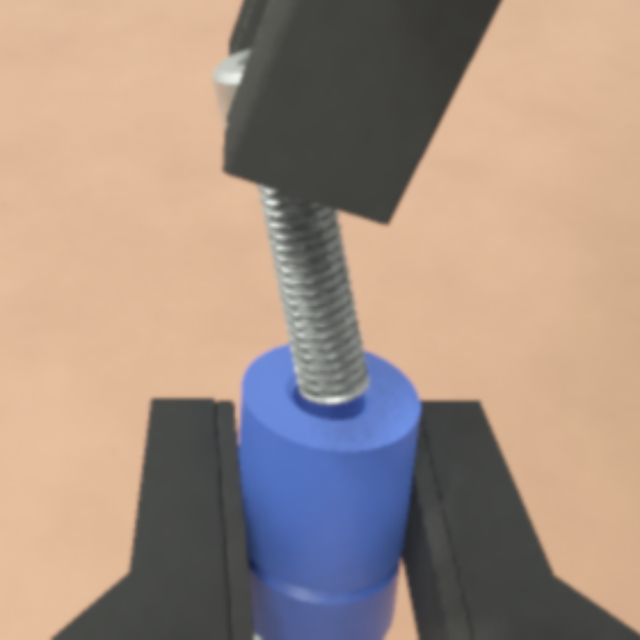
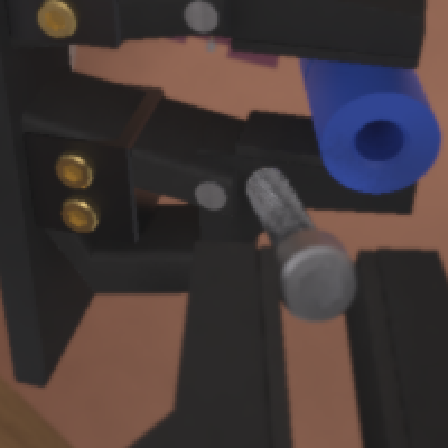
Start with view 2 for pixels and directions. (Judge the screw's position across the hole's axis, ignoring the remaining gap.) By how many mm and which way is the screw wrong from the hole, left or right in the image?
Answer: 14.4 mm left
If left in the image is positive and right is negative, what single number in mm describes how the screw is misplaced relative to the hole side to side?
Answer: +14.4 mm
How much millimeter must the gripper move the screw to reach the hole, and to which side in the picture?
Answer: 14.4 mm to the right
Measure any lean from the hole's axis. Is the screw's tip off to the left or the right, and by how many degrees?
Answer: The left, 9.5°
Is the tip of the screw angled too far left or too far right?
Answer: Too far left
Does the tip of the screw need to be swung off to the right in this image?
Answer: Yes.
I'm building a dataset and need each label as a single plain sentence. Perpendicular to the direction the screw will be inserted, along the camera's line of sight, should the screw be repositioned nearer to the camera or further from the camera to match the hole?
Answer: It should be repositioned further from the camera.
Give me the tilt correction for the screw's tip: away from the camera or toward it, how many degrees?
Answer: Toward the camera, 11.4°
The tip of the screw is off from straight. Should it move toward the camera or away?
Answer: toward
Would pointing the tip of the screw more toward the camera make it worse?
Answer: No
